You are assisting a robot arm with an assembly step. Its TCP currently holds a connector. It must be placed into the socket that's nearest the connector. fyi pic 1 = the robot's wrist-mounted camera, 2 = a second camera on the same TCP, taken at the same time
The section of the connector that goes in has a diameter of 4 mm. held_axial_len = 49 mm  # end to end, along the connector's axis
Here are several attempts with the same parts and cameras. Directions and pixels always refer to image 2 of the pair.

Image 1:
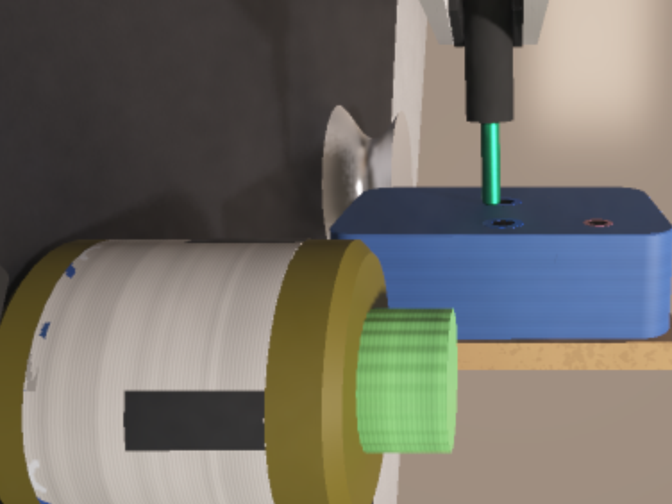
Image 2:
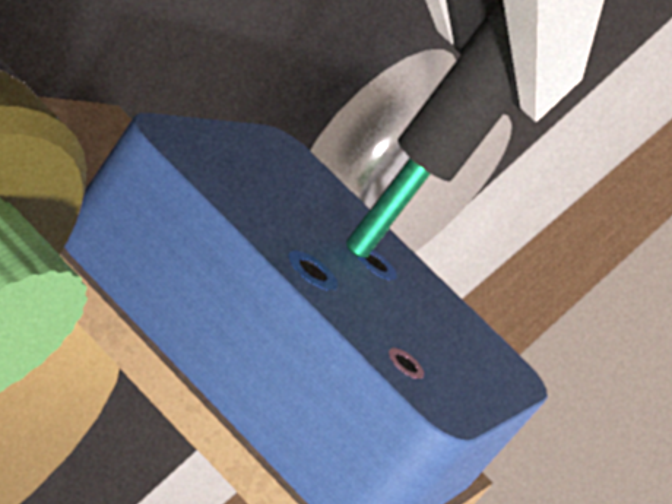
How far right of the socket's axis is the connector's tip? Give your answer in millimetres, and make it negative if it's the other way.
-3.5
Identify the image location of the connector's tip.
[354, 251]
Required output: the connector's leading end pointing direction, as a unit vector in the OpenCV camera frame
[-0.62, 0.73, 0.29]

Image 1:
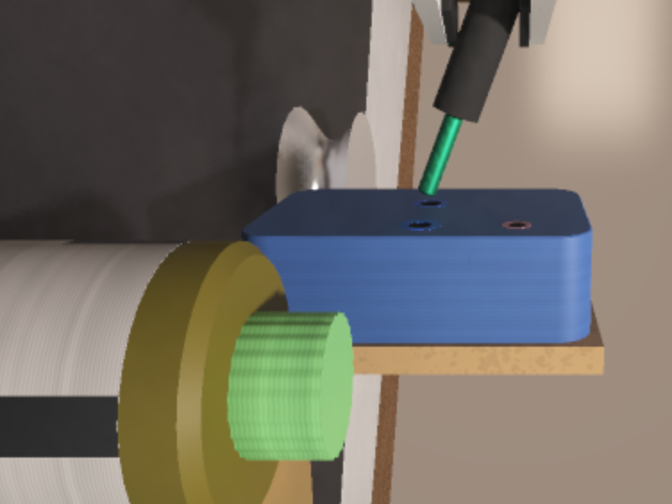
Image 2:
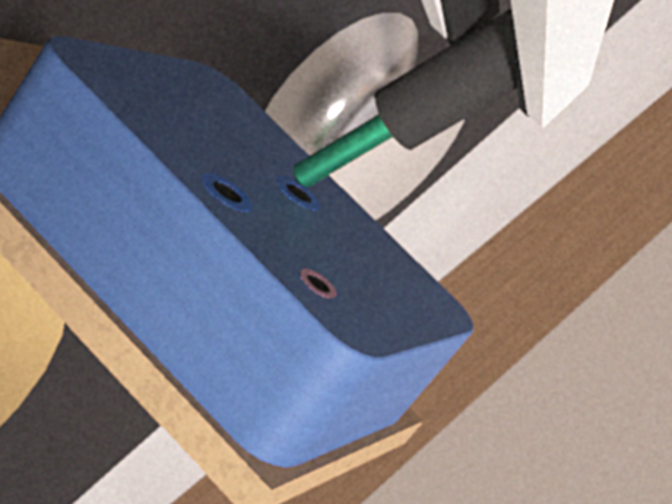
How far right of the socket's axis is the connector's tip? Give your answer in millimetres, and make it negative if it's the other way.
-1.3
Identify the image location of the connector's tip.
[299, 177]
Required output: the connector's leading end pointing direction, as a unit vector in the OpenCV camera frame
[-0.85, 0.43, 0.31]
